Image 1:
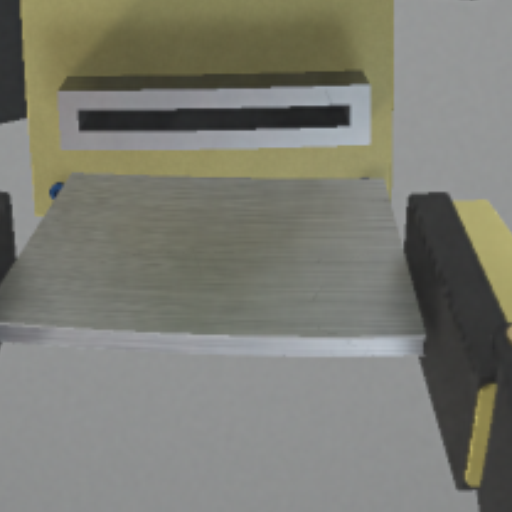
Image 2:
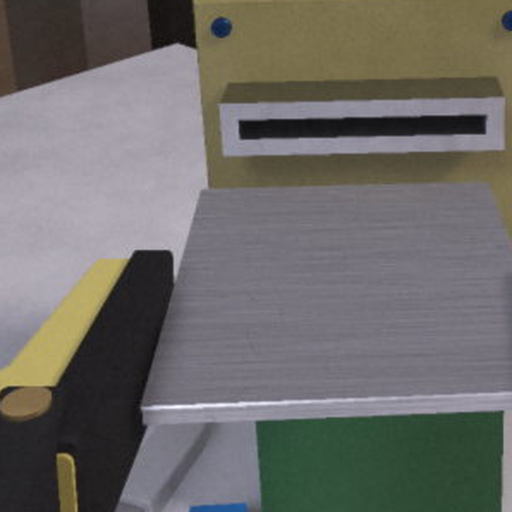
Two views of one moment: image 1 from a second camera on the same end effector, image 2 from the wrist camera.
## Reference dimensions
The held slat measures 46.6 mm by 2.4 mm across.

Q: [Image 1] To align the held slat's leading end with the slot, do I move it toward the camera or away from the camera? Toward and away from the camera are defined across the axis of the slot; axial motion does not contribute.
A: toward
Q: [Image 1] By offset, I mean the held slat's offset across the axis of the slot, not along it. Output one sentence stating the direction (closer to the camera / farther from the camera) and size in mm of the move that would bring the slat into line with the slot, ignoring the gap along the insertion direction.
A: Move it 1.6 mm closer to the camera.
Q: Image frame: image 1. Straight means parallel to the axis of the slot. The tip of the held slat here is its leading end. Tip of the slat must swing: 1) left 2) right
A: 1
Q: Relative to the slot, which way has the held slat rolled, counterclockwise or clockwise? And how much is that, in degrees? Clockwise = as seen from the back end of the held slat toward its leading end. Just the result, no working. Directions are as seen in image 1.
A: 1° clockwise
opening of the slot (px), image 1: (214, 119)
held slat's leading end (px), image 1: (226, 184)
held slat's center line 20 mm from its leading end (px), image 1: (217, 236)
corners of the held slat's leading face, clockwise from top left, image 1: (72, 171), (383, 177), (383, 192), (72, 186)
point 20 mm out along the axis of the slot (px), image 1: (211, 154)
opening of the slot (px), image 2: (362, 127)
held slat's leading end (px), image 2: (345, 191)
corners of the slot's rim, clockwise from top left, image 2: (238, 120), (486, 114), (486, 134), (239, 139)
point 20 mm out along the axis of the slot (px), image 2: (361, 174)
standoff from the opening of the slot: 29.0 mm
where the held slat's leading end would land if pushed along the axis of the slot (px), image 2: (350, 119)
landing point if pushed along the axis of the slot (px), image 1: (227, 128)
